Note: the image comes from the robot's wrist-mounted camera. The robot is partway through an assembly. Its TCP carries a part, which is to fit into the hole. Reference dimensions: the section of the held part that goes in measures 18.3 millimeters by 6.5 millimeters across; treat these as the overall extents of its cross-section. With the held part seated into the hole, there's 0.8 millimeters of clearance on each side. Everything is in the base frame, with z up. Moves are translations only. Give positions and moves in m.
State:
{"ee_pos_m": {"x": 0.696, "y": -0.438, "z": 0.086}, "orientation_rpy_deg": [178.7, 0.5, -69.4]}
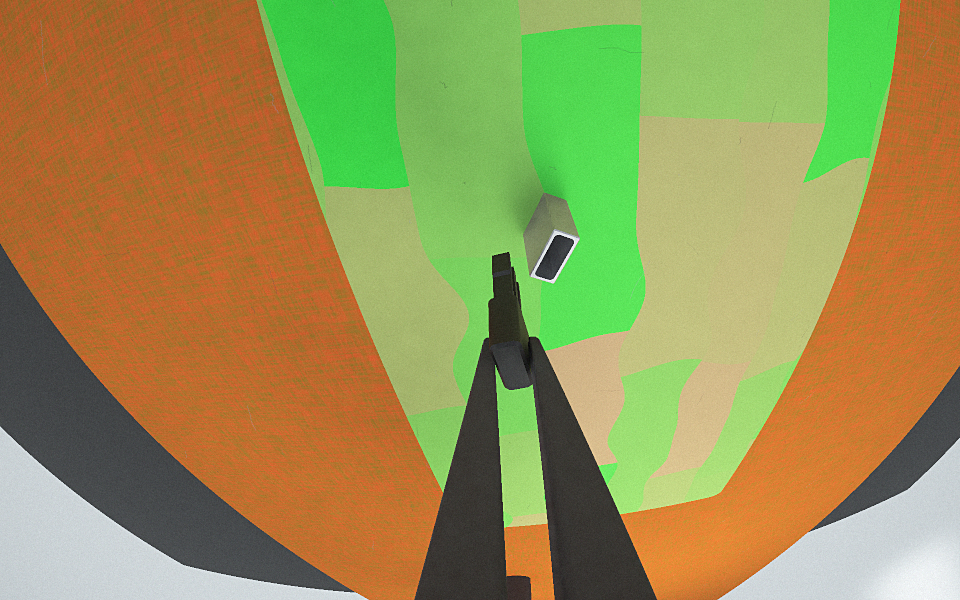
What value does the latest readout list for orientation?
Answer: [178.7, 0.5, -69.4]
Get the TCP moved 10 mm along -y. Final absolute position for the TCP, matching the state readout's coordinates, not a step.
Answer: {"x": 0.696, "y": -0.448, "z": 0.086}
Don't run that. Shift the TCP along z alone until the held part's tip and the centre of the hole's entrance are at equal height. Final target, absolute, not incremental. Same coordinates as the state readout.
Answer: {"x": 0.696, "y": -0.438, "z": 0.085}
